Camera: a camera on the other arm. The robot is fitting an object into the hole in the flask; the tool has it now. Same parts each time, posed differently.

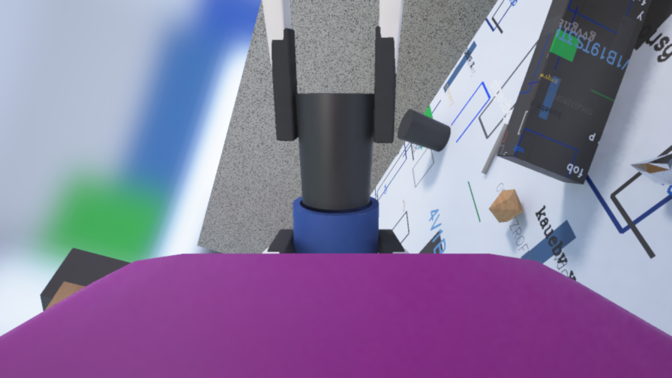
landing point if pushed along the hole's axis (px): (335, 202)

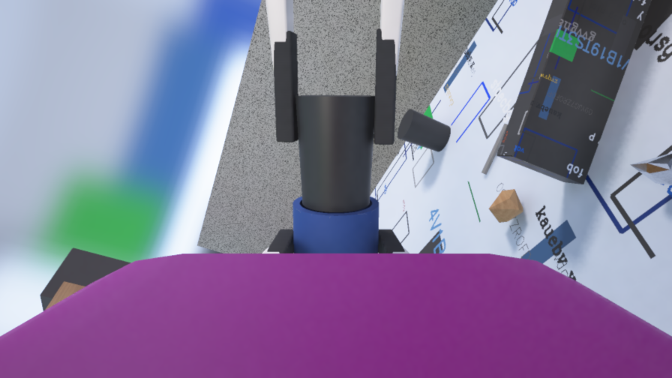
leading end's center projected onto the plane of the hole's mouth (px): (336, 202)

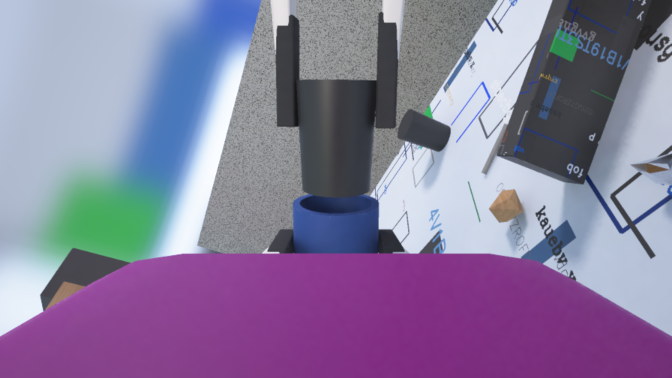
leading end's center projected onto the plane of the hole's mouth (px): (336, 202)

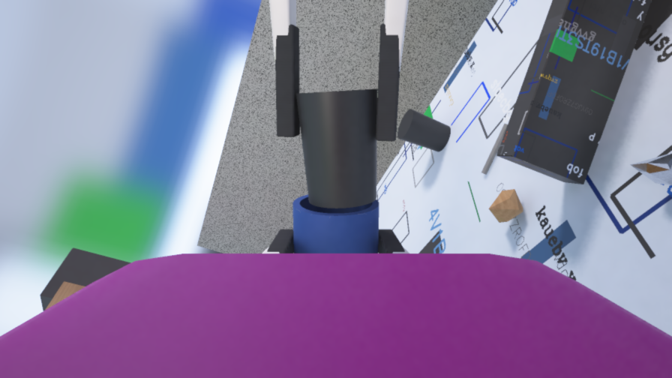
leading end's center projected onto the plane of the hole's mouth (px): (342, 203)

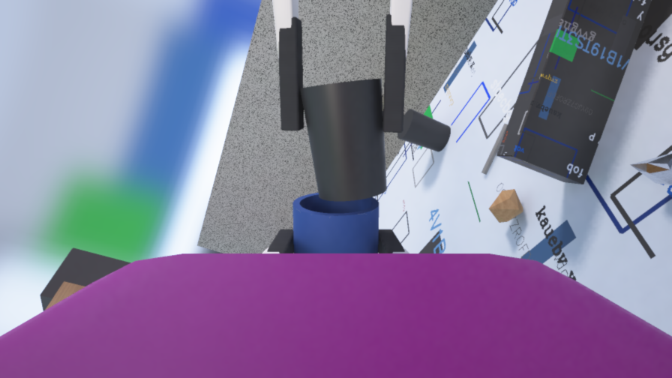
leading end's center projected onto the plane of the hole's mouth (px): (352, 203)

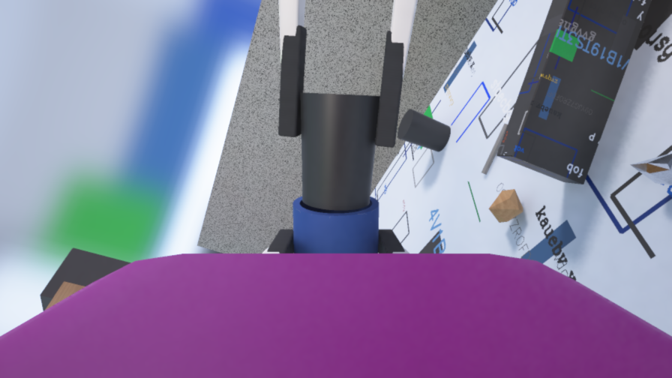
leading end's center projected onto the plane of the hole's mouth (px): (335, 202)

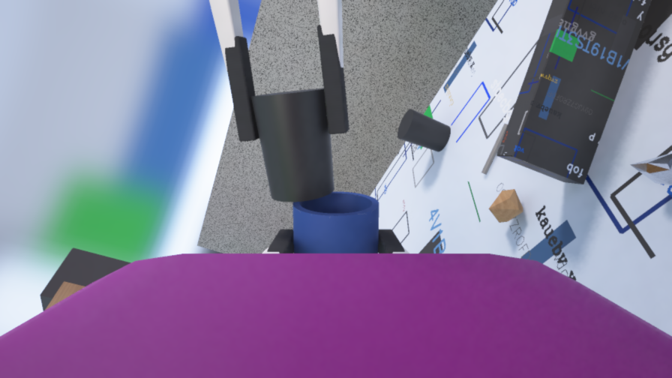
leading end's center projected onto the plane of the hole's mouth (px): (302, 195)

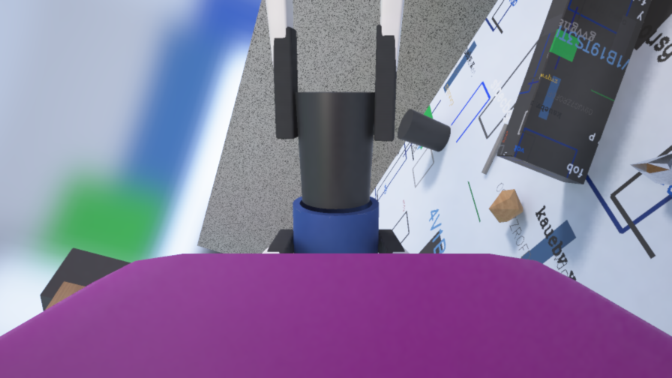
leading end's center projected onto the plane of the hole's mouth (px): (335, 202)
